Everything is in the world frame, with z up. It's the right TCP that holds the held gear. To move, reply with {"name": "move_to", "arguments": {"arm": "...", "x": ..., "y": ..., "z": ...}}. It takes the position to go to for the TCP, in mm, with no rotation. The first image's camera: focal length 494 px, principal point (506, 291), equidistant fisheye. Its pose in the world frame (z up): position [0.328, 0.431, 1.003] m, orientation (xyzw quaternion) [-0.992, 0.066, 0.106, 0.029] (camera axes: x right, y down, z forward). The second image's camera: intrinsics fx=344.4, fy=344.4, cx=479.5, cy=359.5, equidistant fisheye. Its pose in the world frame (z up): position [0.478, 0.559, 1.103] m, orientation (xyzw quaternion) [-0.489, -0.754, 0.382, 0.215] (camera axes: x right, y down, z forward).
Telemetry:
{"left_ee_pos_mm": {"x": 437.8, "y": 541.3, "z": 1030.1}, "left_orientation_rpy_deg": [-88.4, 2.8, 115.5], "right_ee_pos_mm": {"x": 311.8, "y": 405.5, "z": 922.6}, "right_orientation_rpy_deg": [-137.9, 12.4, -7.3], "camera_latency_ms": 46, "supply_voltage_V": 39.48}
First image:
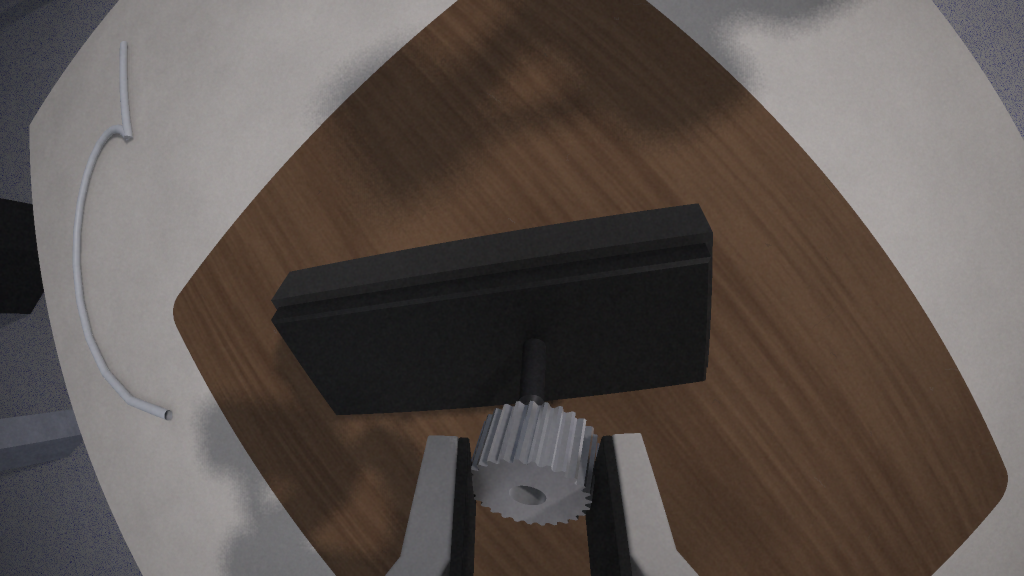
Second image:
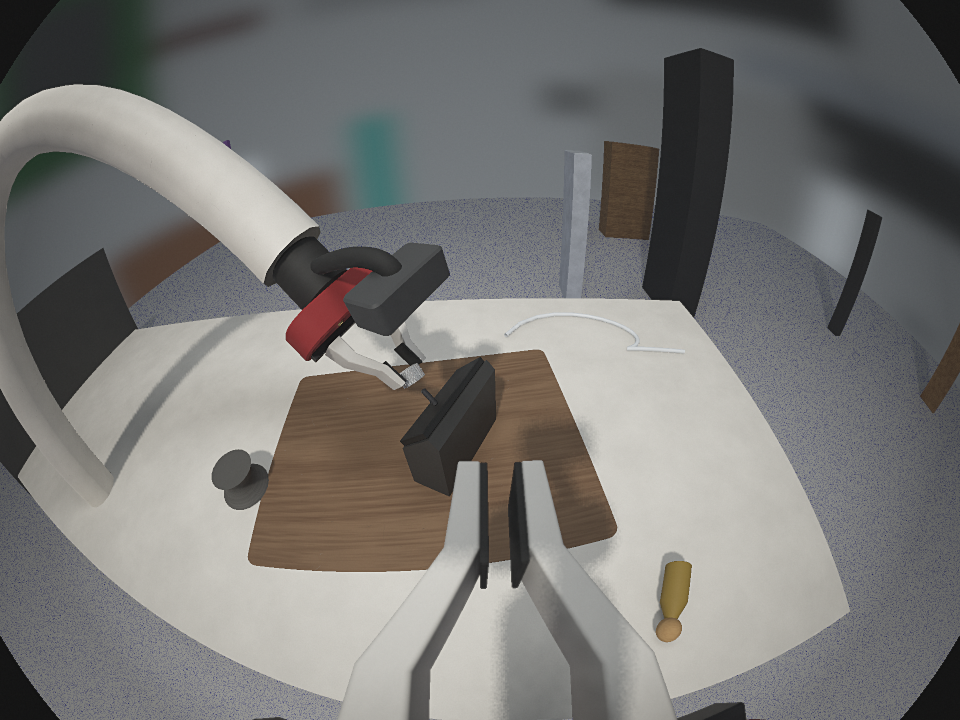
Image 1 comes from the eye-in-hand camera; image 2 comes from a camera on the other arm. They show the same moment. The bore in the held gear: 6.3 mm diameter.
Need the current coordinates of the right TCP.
{"x": 311.8, "y": 405.5, "z": 922.6}

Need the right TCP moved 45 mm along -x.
{"name": "move_to", "arguments": {"arm": "right", "x": 266.8, "y": 405.5, "z": 922.6}}
